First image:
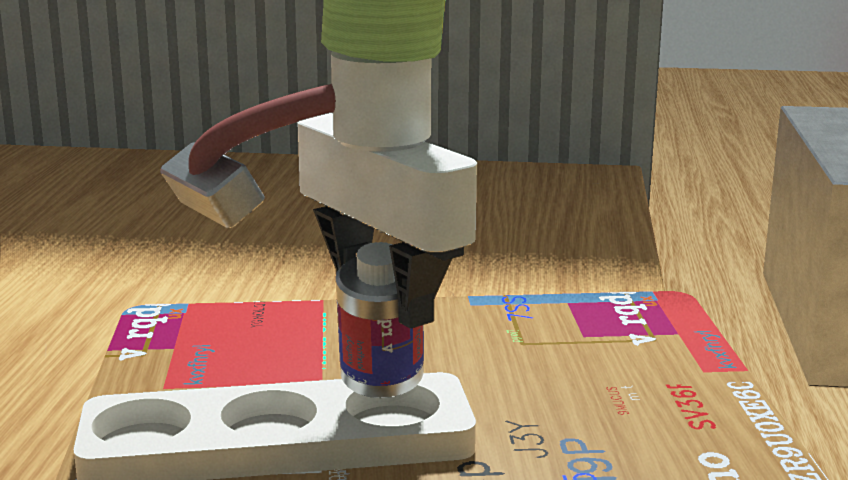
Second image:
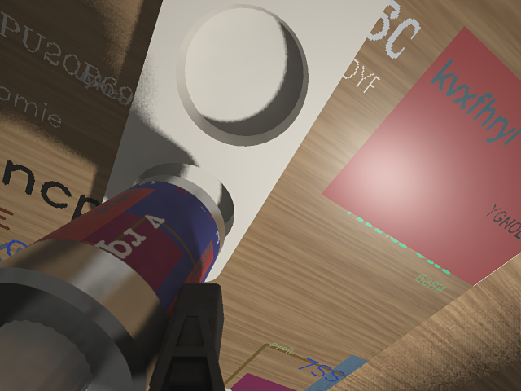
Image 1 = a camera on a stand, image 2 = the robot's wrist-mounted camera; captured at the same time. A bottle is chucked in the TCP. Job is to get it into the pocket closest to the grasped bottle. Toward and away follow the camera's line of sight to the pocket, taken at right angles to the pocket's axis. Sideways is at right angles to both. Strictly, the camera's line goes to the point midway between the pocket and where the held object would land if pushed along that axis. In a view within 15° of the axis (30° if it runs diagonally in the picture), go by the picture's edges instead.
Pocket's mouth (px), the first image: [392, 403]
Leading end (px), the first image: [382, 374]
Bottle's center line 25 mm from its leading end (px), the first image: [381, 336]
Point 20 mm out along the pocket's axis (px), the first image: [392, 370]
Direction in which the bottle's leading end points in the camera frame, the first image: [0.00, 0.85, 0.53]
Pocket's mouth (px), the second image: [182, 211]
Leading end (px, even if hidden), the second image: [175, 223]
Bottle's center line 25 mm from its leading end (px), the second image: [144, 256]
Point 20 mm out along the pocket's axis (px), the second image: [171, 236]
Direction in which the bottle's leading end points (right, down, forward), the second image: [0.16, -0.36, 0.92]
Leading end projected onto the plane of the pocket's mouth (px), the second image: [185, 202]
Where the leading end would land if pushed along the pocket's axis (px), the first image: [382, 404]
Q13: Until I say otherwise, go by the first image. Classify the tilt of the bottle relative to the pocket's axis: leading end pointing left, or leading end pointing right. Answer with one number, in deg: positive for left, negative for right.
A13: -0.8
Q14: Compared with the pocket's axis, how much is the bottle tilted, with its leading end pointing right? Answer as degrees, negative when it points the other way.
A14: 0.8
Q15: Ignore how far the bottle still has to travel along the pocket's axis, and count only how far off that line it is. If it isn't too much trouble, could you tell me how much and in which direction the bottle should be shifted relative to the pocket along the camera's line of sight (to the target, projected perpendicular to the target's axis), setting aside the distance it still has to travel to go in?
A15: 1 mm away from the camera
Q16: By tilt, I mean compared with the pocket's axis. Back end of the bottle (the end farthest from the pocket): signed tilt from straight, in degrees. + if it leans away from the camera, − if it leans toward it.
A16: -12.0°
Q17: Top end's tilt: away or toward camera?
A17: toward
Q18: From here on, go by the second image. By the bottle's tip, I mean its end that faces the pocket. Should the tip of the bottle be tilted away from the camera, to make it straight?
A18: No
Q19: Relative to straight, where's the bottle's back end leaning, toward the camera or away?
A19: It's leaning toward the camera.
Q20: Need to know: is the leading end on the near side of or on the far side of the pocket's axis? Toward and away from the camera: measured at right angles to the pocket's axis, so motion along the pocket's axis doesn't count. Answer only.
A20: Near side
